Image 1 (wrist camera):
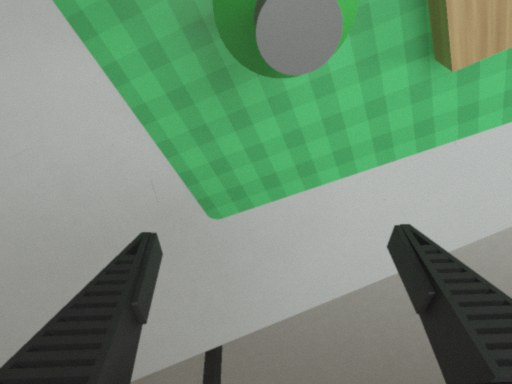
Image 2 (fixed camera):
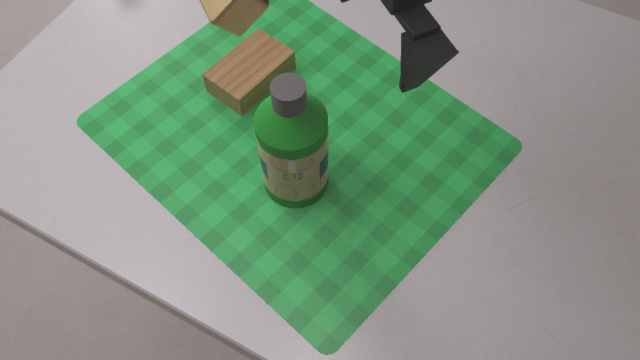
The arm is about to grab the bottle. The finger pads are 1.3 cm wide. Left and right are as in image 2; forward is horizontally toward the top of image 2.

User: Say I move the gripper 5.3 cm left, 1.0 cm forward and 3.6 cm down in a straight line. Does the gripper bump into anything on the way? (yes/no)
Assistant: no
